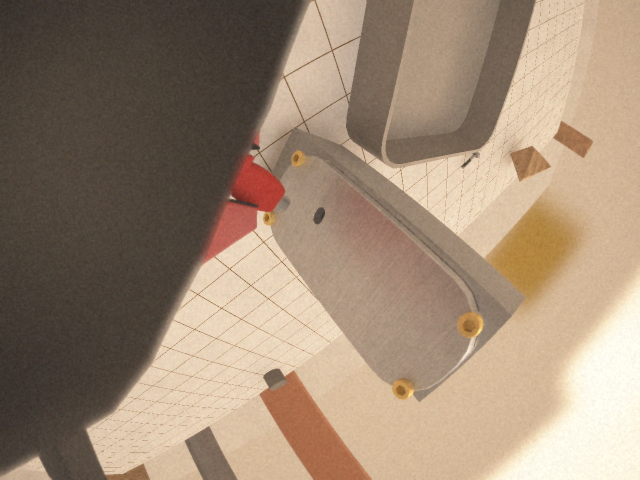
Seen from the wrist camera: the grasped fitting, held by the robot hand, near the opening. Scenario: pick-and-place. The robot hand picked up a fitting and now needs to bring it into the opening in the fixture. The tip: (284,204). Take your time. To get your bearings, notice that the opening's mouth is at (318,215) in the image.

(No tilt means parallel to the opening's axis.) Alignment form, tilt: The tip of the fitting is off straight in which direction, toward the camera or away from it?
The tip is off straight by 13° away from the camera.
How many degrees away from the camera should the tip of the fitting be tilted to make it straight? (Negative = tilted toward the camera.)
-13°
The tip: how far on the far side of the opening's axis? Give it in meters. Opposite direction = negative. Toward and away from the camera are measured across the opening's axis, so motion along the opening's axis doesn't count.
0.0062
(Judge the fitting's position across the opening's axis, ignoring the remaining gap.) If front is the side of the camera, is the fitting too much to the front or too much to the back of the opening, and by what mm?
Too much to the back, 6.2 mm.
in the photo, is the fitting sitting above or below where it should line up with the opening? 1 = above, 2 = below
1
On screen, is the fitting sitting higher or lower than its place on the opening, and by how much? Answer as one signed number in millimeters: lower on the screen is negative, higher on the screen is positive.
+2.0 mm
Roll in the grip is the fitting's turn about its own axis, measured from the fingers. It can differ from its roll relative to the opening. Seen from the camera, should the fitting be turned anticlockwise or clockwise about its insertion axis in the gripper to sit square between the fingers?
Anticlockwise
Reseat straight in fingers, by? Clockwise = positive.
-33°
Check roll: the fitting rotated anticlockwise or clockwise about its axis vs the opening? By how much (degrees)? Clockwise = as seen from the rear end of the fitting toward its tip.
anticlockwise, 7°
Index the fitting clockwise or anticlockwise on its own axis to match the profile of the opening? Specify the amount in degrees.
clockwise, 7°
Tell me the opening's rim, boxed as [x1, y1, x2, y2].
[313, 206, 324, 224]
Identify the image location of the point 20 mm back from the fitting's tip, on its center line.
(246,181)
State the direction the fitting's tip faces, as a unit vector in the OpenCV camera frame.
[0.45, 0.27, 0.85]
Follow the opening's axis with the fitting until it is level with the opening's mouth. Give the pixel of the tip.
(307,208)
